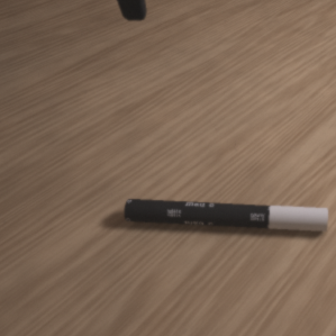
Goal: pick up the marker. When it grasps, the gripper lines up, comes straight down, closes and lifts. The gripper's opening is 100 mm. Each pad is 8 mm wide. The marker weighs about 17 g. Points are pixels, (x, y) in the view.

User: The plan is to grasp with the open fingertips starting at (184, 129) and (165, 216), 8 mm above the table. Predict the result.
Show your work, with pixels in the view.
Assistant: Way in: a finger hits the marker at (166, 210).
Answer: A finger hits the marker on the way in.
